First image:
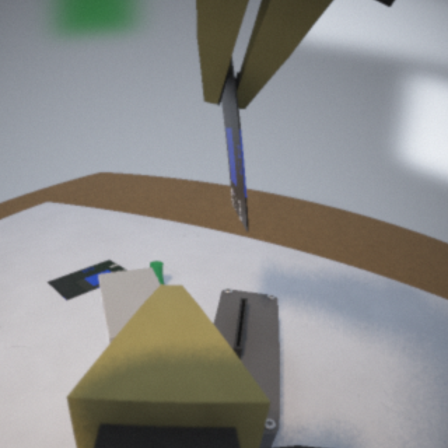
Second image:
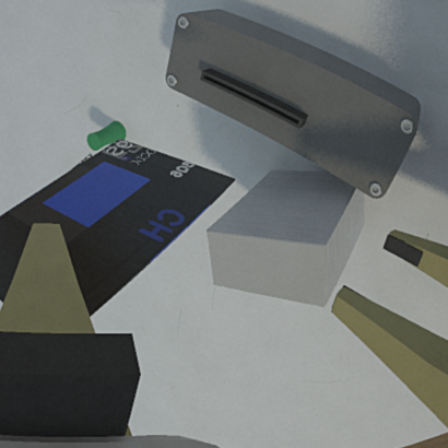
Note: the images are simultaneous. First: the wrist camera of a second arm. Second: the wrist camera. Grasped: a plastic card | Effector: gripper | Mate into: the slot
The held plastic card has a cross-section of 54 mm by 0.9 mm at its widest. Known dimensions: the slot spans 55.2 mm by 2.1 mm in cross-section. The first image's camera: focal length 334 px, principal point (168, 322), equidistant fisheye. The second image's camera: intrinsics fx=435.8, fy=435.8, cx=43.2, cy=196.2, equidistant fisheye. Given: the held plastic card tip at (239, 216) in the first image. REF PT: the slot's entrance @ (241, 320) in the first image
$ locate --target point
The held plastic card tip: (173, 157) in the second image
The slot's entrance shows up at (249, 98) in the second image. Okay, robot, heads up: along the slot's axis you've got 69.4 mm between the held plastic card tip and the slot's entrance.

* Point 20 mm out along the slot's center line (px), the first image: (245, 294)
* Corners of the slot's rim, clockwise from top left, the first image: (242, 299), (245, 299), (239, 346), (236, 346)
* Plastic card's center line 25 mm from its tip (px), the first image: (236, 172)
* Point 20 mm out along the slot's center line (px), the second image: (232, 107)
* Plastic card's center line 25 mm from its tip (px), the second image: (132, 188)
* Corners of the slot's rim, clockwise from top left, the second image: (204, 74), (298, 120), (297, 124), (203, 78)
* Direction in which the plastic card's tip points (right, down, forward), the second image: [0.74, -0.49, 0.46]
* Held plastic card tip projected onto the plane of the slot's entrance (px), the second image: (247, 113)
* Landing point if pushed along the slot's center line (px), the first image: (229, 319)
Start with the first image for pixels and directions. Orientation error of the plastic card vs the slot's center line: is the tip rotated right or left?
Right
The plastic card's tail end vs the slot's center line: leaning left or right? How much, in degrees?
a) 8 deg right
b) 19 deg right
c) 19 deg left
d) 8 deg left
d
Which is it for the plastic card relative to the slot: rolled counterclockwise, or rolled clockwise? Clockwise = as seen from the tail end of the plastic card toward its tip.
Counterclockwise
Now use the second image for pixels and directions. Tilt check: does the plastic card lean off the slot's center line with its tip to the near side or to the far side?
Near side
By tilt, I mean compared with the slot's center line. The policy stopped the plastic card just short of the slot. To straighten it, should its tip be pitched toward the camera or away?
Its tip should be pitched away from the camera.
